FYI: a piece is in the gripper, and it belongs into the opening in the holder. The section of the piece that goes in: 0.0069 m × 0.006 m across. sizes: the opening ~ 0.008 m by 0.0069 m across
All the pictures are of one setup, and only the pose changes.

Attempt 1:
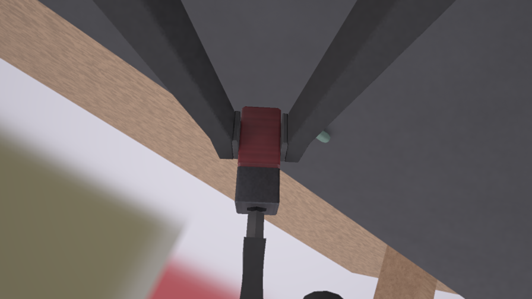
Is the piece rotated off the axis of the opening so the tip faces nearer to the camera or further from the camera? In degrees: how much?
19.2° further
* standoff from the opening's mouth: 1 mm

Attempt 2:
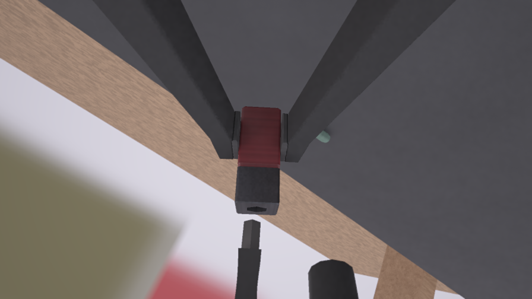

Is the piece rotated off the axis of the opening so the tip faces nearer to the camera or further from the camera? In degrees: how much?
18.1° further
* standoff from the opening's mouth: 5 mm

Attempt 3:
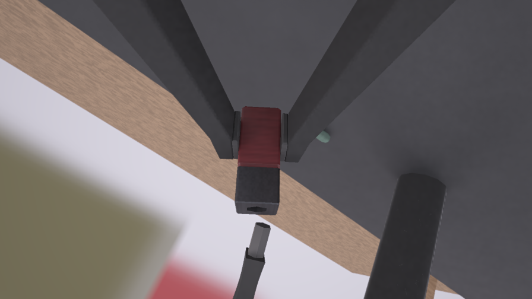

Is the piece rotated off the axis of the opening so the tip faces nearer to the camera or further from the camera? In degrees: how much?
28.6° nearer
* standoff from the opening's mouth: 3 mm

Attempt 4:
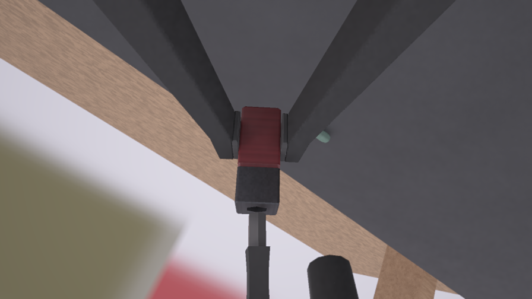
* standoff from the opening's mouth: 1 mm

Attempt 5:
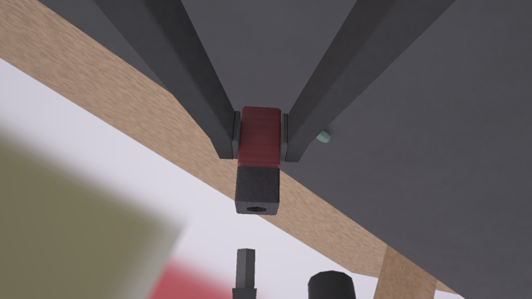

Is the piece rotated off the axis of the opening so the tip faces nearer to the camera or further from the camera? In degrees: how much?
2.3° further
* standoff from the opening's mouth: 14 mm

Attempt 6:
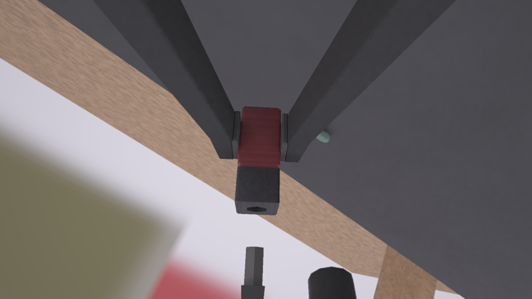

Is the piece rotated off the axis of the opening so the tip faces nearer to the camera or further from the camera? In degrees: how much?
0.0°
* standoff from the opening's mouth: 13 mm

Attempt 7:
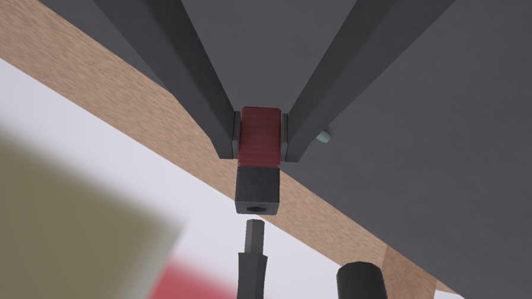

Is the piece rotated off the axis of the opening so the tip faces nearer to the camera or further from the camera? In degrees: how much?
0.9° nearer
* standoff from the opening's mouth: 3 mm

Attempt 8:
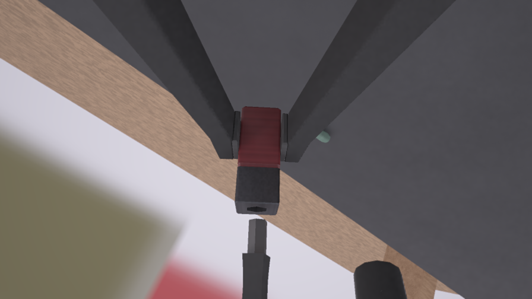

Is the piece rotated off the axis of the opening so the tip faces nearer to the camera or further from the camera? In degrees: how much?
0.0°
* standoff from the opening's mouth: 3 mm
